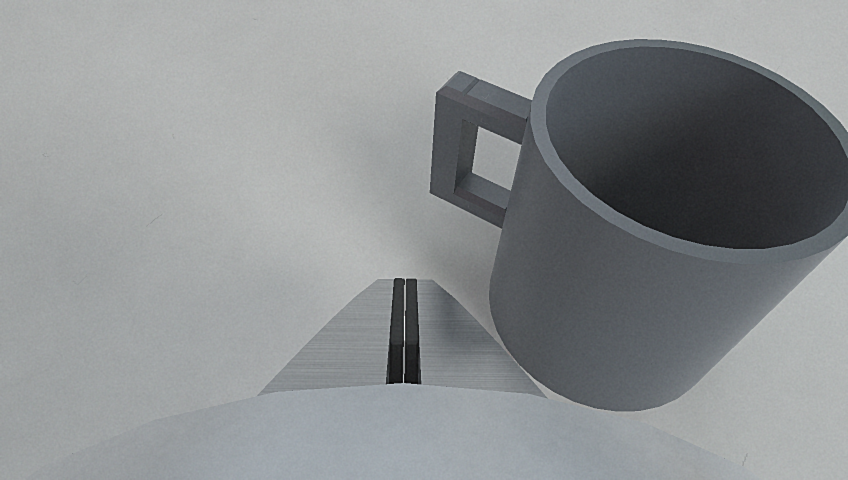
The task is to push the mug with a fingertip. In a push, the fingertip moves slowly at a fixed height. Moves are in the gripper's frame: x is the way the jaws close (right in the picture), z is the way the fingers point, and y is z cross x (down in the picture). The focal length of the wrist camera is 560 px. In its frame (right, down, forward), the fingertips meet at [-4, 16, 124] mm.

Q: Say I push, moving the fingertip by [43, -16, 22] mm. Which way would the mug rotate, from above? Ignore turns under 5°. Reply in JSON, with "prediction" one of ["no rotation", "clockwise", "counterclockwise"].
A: {"prediction": "no rotation"}

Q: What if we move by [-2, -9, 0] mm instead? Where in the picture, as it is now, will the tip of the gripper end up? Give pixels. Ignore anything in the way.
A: [397, 276]

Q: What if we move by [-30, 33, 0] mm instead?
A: [275, 439]

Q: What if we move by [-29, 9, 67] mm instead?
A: [320, 255]

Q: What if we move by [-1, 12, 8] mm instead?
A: [398, 344]

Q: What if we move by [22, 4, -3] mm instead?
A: [502, 338]

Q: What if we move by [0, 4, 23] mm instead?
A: [405, 292]

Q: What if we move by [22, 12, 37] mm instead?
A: [480, 298]
